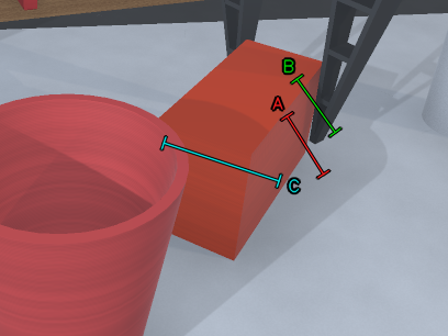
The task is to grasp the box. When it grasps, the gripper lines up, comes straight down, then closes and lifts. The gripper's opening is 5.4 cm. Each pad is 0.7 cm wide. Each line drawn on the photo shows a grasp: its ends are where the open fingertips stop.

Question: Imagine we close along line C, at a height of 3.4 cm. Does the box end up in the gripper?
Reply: Yes.
